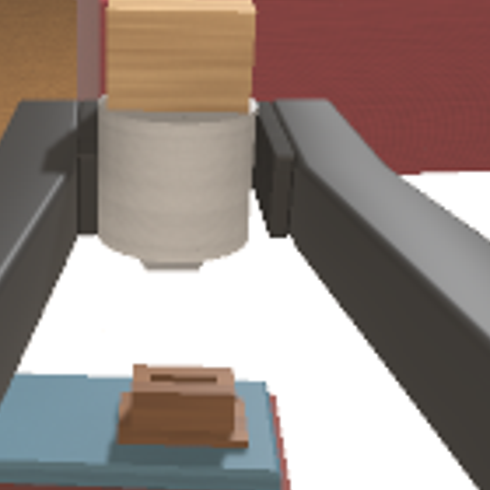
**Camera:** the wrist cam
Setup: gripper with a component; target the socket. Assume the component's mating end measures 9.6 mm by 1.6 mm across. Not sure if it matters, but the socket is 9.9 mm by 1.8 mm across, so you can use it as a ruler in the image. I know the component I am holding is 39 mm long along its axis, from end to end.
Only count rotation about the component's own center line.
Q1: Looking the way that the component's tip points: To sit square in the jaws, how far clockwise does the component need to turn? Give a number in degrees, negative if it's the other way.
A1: -2
